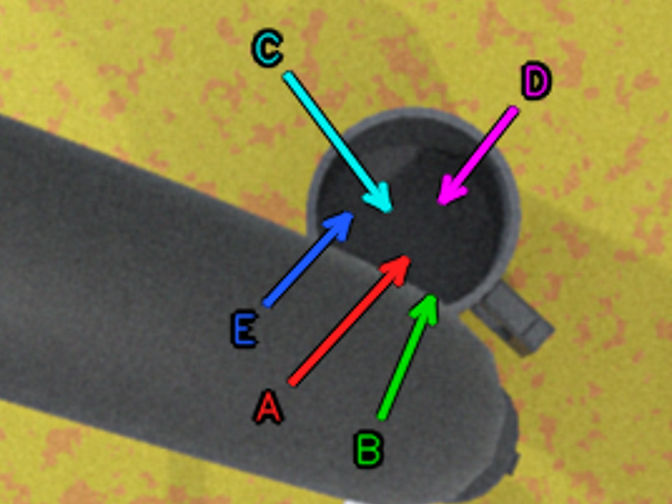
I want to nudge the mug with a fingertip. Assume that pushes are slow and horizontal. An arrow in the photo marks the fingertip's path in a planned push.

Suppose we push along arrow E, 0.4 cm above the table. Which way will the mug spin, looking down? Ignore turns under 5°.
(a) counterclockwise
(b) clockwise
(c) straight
b
